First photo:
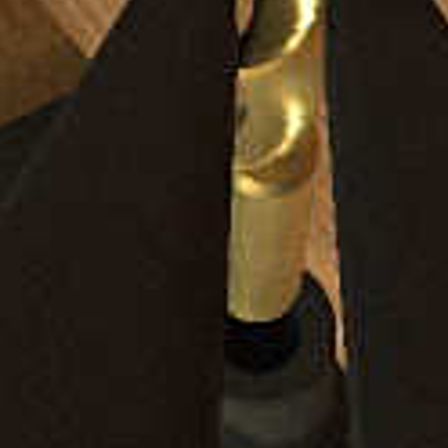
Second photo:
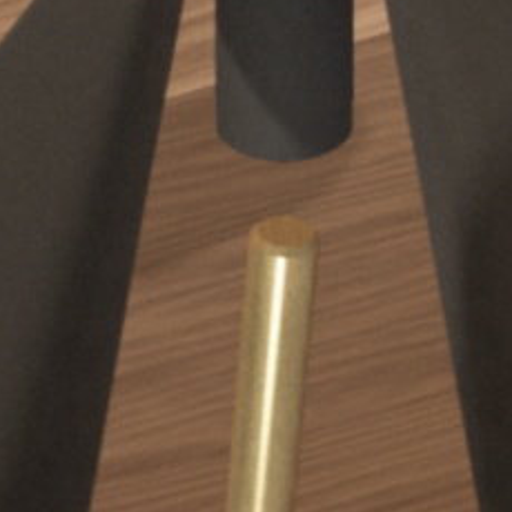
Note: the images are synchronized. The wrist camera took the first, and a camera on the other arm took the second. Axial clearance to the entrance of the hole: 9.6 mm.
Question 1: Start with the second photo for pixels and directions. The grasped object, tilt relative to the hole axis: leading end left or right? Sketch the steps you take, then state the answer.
Leading end at [285, 231]
20 mm back along its center line: [266, 439]
If it were straight, that would be at [285, 436]
The difference has a component of 18.9 px left
At about 11.28 px/mm, that's 18.9 / 11.28 = 1.7 mm
Its back end leans asin(1.7 / 20) = 5° that way, so its leading end points right
=> Right

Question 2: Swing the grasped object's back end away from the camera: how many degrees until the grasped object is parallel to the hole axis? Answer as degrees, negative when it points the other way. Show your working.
Leading end at [285, 231]
20 mm back along its center line: [266, 439]
If it were straight, that would be at [285, 436]
The difference has a component of 3.5 px toward the camera
At about 8.23 px/mm, that's 3.5 / 8.23 = 0.4 mm
Its back end leans asin(0.4 / 20) = 1° that way, so its leading end points away from the camera
=> 1
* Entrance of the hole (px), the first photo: [259, 328]
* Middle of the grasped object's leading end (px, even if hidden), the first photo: [257, 280]
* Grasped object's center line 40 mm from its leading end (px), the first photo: [274, 75]
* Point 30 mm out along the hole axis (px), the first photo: [252, 167]
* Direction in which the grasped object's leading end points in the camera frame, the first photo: [-0.02, 0.52, 0.85]
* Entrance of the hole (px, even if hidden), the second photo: [284, 129]
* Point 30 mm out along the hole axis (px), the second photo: [284, 441]
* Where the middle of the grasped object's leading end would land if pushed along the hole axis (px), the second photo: [285, 128]
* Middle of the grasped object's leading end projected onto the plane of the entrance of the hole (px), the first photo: [259, 326]
